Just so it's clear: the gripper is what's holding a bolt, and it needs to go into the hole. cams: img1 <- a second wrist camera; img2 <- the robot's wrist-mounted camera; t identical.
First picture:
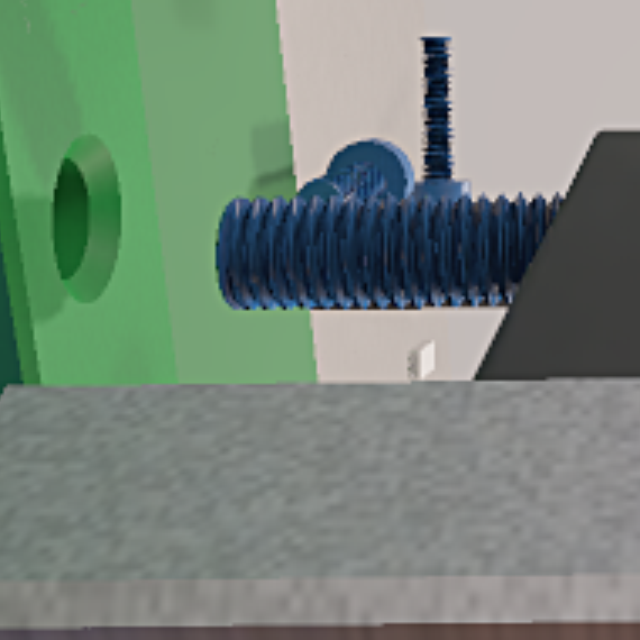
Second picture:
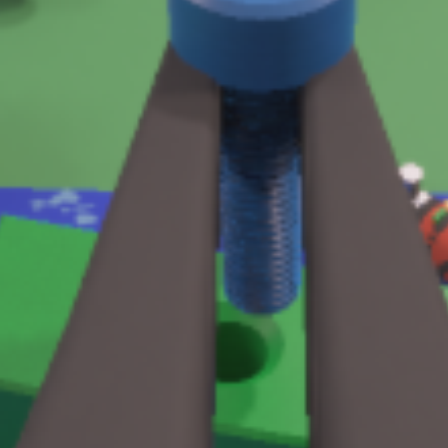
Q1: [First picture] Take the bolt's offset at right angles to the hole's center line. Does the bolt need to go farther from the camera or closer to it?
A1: Closer to the camera, by 2.7 mm.
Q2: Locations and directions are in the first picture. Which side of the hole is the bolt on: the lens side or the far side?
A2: the far side
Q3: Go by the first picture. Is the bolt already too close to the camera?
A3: No
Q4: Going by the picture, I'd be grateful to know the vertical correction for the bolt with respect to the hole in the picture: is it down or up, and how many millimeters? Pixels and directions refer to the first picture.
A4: Up, 3.1 mm
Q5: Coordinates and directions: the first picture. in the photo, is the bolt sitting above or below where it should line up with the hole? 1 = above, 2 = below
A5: 2
